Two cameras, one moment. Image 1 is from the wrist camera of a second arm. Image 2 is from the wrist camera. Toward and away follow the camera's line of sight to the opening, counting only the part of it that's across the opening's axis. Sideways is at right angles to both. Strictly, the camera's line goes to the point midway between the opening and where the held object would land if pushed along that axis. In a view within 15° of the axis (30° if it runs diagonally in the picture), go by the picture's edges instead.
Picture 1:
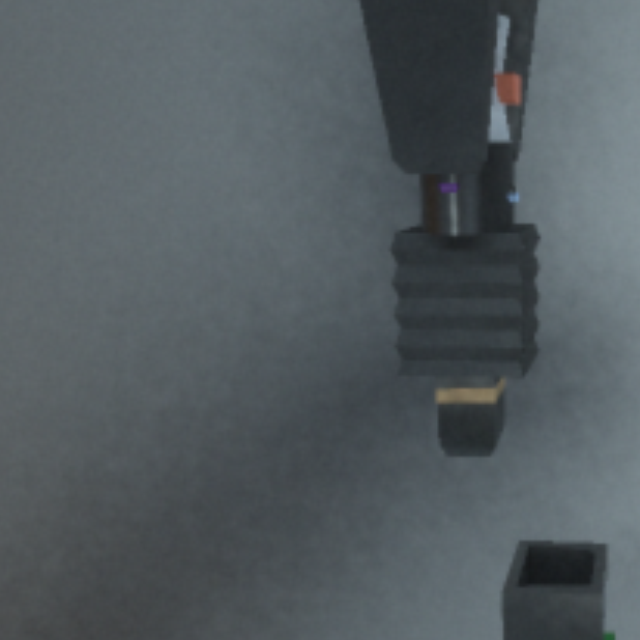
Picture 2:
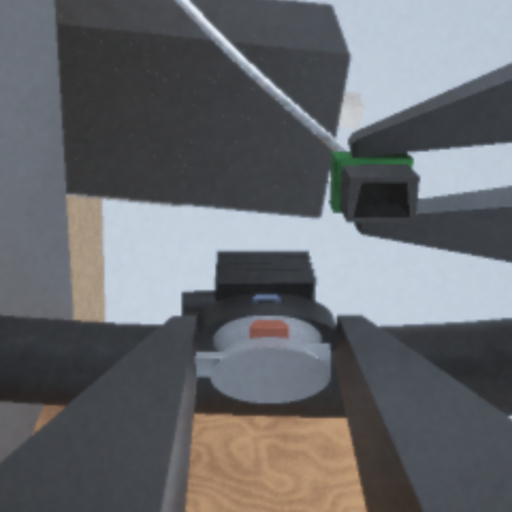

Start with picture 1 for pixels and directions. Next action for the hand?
Shift the grasped insert 11 mm right and 32 mm to the near side. Then push it straight in.
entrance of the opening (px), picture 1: (558, 565)
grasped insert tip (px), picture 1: (474, 447)
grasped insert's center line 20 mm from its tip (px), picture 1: (471, 307)
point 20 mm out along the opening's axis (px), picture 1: (560, 402)
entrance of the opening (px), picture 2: (383, 200)
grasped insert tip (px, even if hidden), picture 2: (260, 267)
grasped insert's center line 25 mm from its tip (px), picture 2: (264, 308)
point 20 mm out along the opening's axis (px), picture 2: (400, 224)
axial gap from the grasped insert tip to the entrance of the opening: 6 mm
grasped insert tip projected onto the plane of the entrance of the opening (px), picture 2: (260, 258)
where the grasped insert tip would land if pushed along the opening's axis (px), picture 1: (475, 488)
